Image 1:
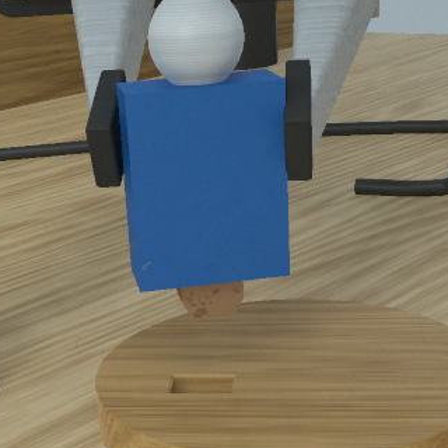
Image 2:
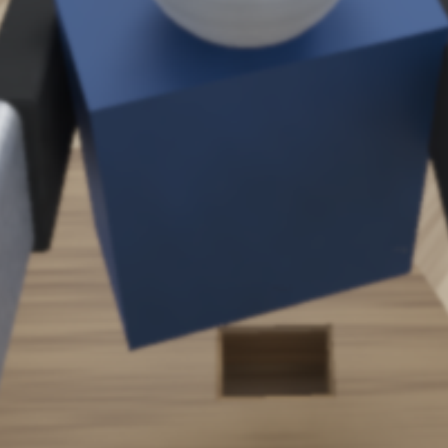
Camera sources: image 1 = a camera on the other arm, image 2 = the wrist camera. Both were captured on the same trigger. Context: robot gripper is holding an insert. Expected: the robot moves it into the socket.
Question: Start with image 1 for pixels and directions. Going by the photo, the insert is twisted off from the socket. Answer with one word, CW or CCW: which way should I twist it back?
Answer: CW
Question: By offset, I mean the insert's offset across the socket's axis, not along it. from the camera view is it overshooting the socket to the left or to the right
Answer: to the right
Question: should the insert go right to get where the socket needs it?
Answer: no
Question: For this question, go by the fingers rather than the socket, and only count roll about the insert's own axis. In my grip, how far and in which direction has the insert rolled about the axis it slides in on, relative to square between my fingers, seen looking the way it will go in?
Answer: 16.3° counterclockwise
